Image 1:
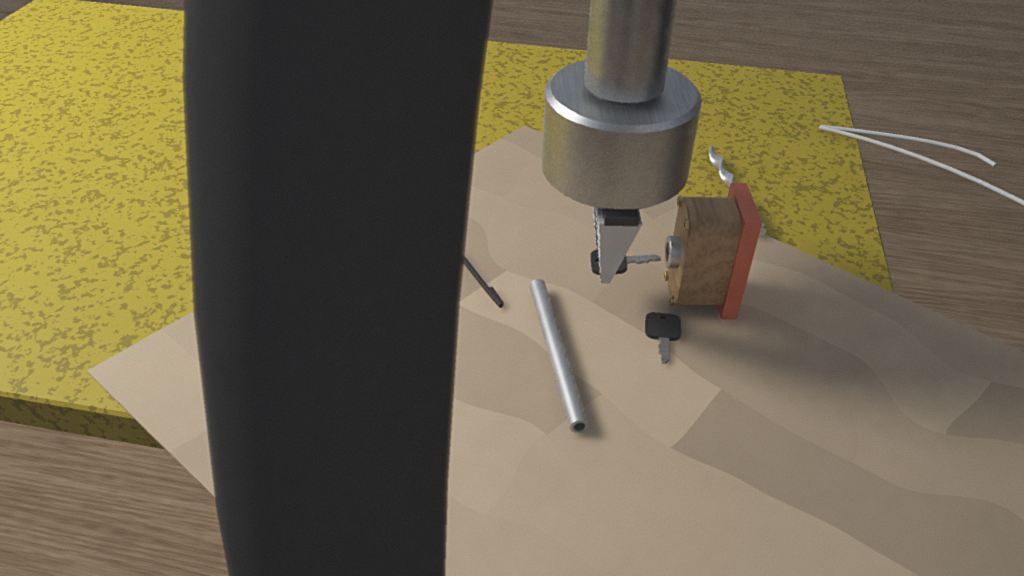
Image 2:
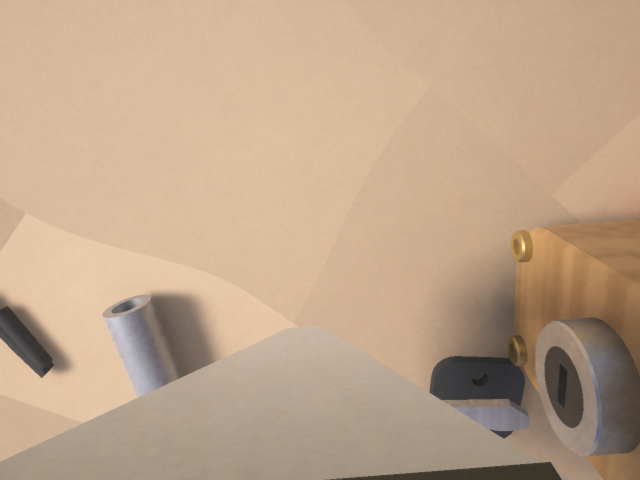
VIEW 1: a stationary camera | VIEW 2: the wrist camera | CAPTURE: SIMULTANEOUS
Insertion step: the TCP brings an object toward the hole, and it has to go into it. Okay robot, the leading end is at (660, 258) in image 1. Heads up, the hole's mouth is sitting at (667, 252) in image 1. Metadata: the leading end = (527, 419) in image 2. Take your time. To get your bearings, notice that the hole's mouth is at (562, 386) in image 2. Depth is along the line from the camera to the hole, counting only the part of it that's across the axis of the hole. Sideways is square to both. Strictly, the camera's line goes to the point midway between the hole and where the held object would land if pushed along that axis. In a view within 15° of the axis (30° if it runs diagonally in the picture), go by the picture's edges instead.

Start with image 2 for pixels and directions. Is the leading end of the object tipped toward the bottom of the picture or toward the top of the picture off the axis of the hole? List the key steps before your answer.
Leading end at (527, 419)
10 mm back along its center line: (465, 420)
If it were straight, that would be at (467, 423)
The difference has a component of 3.8 px toward the top of the picture
At about 6.53 px/mm, that's 3.8 / 6.53 = 0.6 mm
Its tail end leans asin(0.6 / 10) = 3° that way, so its leading end points toward the bottom of the picture
So: Down
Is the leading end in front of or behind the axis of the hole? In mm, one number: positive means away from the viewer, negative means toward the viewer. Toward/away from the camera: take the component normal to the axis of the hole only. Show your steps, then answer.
Image 2: leading end at (527, 419), hole at (562, 386)
Image 1: leading end at (660, 258), hole at (667, 252)
Let g be the gap along the axis, d the offset away from image 2's camera, and s the offset downward in image 2
s ≈ 4.6 mm
In image 2 it looks 6.2 mm out along the axis: 0.92 g + 0.4 d - 0.01 s = 6.2
In image 1 it looks 4.2 mm across the axis (down is positive): 1.0 d + 0.01 s = 4.2
Solving: g = 5.0 mm, d = 4.2 mm
So: 4.2
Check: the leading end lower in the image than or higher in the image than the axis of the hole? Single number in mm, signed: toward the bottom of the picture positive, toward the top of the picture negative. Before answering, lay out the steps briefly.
Leading end at (527, 419), hole at (562, 386)
Gap along the axis ≈ 5.0 mm
Pushed straight in, it lands at (558, 416)
Its miss has a component of 30.5 px toward the bottom of the picture
Scale that way ≈ 6.67 px/mm
Offset = 30.5 / 6.67 = 4.6 mm
So: 4.6
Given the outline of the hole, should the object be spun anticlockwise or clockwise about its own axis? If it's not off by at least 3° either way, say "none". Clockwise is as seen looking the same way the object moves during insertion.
none
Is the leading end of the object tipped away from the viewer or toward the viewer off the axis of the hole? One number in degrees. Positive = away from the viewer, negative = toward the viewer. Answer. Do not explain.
-4
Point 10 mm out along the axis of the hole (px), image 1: (651, 251)
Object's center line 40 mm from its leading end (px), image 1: (596, 262)
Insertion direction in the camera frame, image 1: [1.00, 0.01, 0.01]
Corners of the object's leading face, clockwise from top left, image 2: (526, 410), (530, 417), (529, 427), (525, 420)
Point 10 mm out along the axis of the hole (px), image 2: (499, 391)
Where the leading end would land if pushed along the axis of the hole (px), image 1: (668, 258)
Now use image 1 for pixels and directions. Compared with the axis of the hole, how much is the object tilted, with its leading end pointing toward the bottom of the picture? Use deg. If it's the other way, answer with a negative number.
-4
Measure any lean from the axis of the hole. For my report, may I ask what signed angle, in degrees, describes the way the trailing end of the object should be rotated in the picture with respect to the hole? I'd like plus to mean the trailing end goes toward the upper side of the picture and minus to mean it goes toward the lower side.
+4°
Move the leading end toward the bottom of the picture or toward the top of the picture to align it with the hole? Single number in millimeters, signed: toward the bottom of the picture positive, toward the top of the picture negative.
-4.2
